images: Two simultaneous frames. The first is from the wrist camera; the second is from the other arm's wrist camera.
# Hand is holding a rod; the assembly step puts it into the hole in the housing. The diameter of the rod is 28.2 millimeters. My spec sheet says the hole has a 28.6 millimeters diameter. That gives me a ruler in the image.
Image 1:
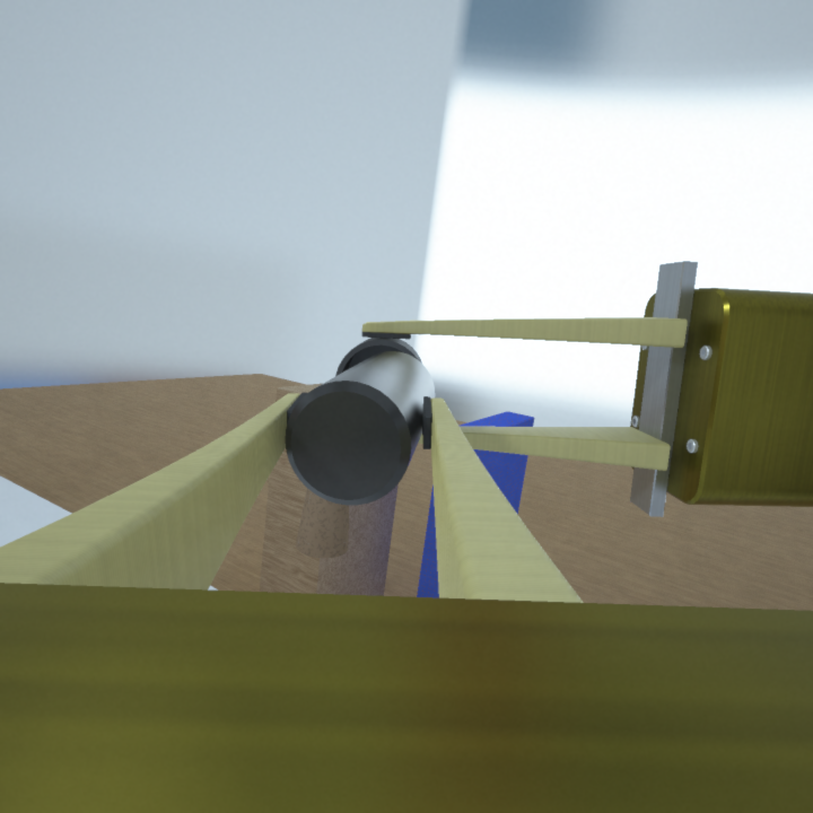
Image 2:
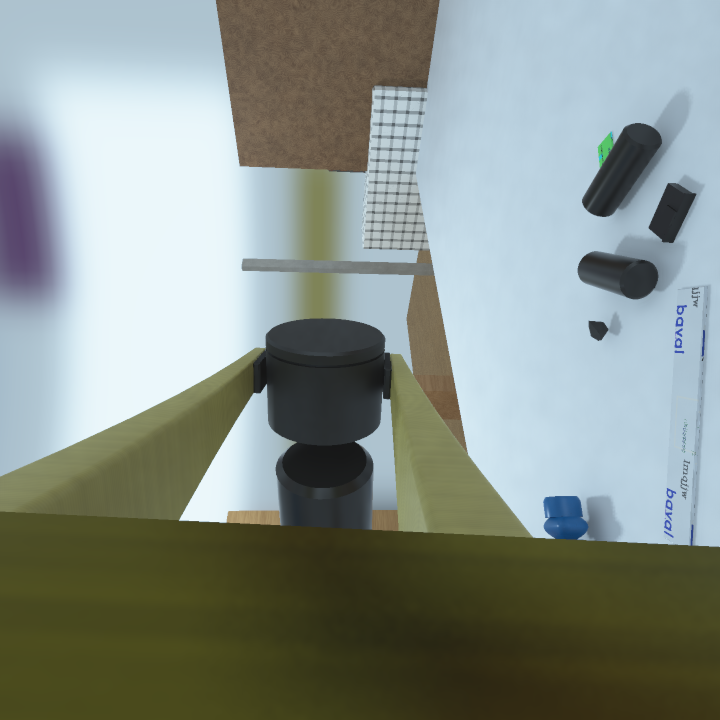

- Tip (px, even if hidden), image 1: (393, 392)
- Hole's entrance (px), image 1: (380, 385)
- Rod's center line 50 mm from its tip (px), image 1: (362, 427)
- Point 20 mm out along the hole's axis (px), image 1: (376, 394)
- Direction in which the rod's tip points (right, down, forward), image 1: [0.12, -0.19, 0.97]
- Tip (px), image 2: (324, 459)
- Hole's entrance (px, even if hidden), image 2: (324, 416)
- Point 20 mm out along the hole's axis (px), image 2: (324, 475)
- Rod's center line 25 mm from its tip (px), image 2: (326, 523)
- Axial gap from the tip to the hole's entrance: 11 mm
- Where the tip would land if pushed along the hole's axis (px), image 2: (325, 425)
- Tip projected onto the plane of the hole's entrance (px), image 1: (394, 387)

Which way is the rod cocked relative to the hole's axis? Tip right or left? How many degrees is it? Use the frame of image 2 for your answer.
Left, 2 degrees

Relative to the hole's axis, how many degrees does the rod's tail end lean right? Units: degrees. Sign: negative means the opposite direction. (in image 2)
2

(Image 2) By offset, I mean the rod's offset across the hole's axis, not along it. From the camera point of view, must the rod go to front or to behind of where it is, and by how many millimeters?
To behind, 5 mm

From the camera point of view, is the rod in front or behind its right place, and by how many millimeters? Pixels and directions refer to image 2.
In front, 5 mm

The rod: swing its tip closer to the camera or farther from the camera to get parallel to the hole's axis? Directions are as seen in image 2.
Farther

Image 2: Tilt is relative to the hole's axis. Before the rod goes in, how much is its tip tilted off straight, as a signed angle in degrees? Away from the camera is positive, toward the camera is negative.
-6°
